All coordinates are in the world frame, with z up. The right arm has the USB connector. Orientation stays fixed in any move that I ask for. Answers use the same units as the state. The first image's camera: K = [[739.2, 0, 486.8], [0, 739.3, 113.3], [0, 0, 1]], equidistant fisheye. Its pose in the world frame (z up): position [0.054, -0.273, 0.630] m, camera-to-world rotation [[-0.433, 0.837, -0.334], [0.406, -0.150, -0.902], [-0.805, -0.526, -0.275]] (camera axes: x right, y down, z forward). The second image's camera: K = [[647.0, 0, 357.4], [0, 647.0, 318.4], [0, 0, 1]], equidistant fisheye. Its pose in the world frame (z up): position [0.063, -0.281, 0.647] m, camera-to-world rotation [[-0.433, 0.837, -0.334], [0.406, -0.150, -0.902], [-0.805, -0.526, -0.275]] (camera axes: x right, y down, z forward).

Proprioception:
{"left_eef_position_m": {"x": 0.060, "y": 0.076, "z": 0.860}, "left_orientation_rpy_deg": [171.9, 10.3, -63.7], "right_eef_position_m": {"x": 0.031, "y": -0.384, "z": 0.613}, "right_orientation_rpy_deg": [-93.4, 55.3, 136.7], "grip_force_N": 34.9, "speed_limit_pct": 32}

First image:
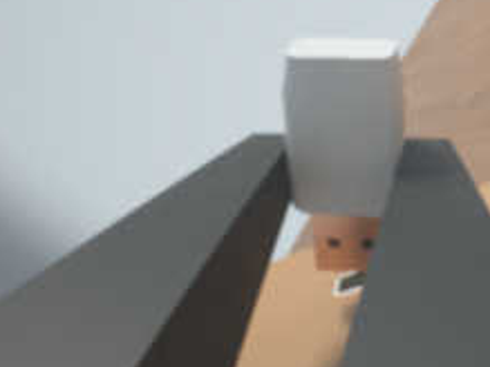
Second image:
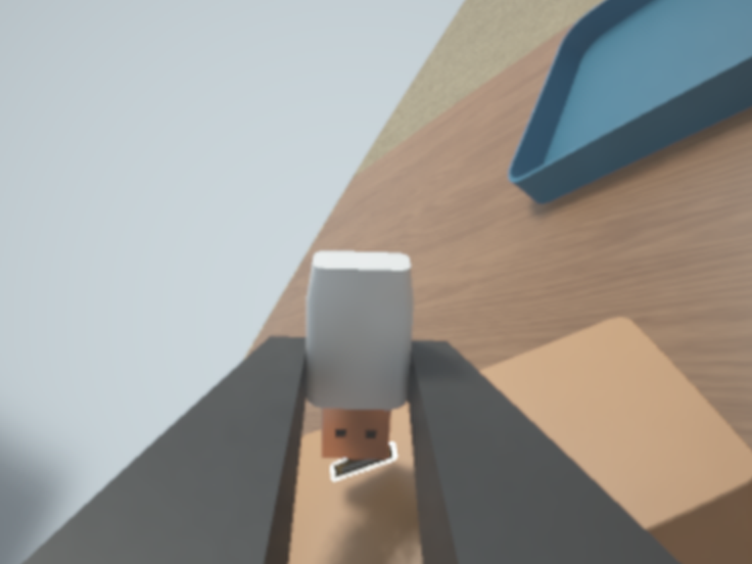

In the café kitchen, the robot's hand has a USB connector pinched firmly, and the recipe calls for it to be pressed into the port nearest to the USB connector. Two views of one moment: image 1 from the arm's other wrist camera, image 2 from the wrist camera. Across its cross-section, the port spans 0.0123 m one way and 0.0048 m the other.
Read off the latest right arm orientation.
[-93.4, 55.3, 136.7]
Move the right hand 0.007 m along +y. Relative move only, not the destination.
{"x": 0.000, "y": 0.007, "z": 0.000}
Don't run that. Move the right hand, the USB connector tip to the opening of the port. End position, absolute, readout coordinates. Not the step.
{"x": 0.031, "y": -0.389, "z": 0.609}
